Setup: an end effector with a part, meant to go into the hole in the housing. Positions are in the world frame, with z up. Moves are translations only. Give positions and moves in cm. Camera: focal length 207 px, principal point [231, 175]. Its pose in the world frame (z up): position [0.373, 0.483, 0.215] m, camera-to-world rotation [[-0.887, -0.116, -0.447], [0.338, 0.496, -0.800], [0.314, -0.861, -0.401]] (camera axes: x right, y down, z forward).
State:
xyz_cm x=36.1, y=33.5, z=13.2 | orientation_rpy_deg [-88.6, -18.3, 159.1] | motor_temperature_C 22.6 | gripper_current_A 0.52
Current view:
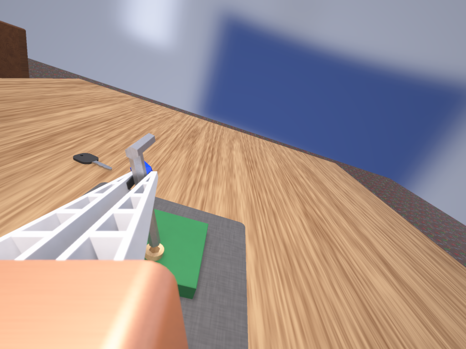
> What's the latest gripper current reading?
0.52 A
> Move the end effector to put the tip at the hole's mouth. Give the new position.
x=36.0, y=33.2, z=12.2
